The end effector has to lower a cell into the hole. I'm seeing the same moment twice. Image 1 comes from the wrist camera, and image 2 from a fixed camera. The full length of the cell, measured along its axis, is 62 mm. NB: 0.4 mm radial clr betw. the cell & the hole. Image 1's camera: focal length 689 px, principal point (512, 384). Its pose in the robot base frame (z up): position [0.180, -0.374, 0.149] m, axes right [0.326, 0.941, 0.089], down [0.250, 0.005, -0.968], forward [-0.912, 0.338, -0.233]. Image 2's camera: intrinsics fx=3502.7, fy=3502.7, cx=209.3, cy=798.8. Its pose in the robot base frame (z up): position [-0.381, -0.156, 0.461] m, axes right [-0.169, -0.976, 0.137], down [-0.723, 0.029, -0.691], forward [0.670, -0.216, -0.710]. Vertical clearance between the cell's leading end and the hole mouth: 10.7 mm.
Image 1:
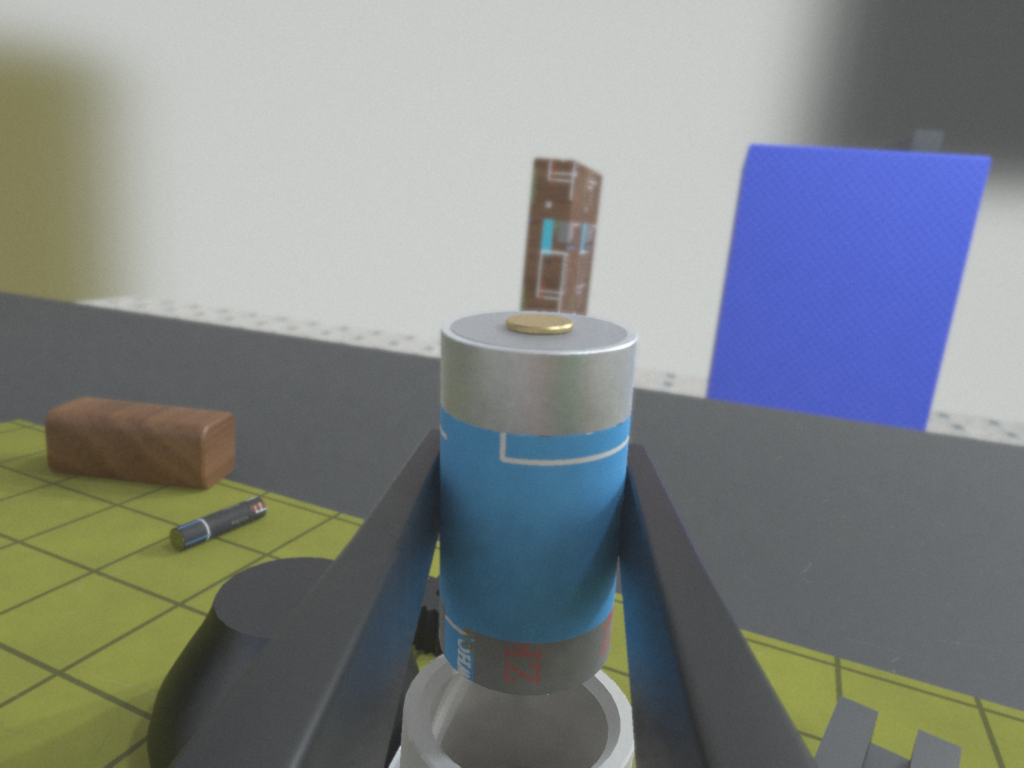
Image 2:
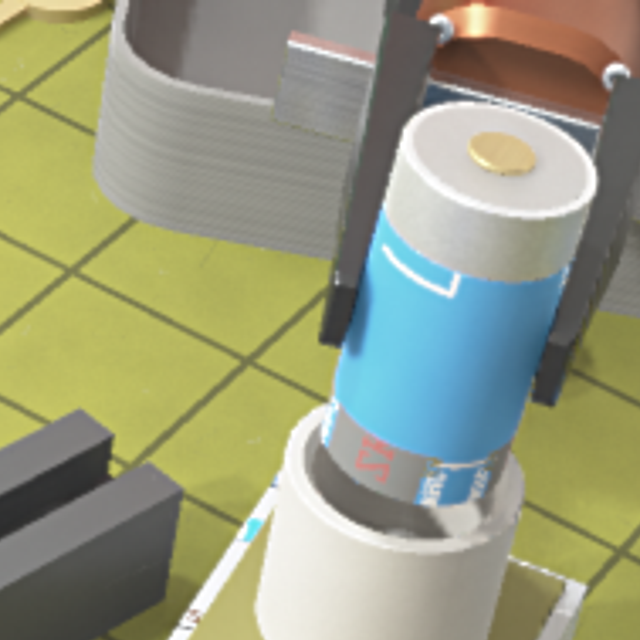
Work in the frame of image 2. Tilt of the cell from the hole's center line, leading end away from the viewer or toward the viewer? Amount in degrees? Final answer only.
3° toward

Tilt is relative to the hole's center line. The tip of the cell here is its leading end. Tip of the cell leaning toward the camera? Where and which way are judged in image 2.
Yes
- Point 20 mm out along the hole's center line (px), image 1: (530, 612)
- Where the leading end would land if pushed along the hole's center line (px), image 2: (401, 493)
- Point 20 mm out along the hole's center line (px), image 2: (426, 383)

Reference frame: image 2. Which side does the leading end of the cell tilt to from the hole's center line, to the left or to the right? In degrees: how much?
3° left

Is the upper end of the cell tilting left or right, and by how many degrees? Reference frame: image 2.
Right, 3 degrees
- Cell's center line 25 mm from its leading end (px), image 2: (447, 333)
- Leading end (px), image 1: (524, 636)
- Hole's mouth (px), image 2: (406, 469)
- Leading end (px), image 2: (412, 447)
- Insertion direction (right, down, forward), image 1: [-0.09, 0.97, 0.23]
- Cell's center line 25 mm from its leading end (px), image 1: (530, 520)

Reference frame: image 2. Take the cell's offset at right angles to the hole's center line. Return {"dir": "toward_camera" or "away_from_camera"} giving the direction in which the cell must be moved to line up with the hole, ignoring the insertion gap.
{"dir": "away_from_camera"}

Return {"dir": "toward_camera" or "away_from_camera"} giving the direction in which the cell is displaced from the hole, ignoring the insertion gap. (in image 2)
{"dir": "toward_camera"}
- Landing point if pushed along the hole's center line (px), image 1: (519, 683)
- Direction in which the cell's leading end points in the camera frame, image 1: [-0.03, 0.96, 0.29]
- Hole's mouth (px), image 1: (520, 706)
